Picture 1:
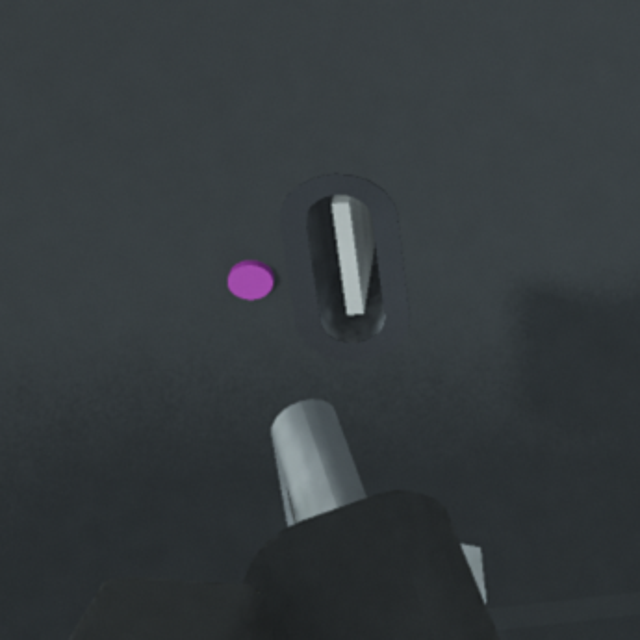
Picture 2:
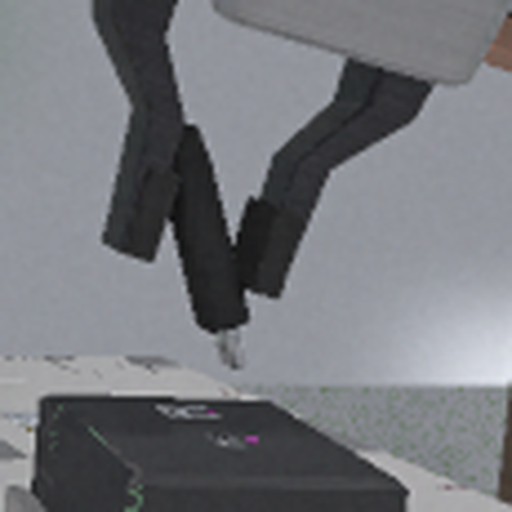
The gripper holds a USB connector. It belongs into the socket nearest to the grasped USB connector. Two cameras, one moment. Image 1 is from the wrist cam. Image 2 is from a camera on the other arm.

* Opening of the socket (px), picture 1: (346, 270)
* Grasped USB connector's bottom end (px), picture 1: (311, 472)
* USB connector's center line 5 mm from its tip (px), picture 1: (340, 560)
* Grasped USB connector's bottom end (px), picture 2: (233, 364)
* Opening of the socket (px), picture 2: (227, 441)
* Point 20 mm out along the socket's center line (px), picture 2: (239, 322)
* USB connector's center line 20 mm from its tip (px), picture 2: (204, 248)
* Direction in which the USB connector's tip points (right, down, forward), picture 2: [0.24, 0.95, 0.21]
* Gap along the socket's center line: 12.9 mm
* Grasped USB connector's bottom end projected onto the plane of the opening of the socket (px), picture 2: (226, 440)
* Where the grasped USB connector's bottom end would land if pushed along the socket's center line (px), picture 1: (348, 273)
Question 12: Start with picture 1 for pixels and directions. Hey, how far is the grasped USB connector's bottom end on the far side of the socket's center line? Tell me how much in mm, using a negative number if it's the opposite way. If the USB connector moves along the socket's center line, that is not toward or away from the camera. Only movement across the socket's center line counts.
0.2
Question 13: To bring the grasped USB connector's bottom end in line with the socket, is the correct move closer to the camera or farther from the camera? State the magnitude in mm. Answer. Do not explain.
0.2 mm closer
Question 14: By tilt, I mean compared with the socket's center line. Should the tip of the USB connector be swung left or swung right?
It should be swung right.
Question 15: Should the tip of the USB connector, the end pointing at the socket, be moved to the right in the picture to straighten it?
Yes
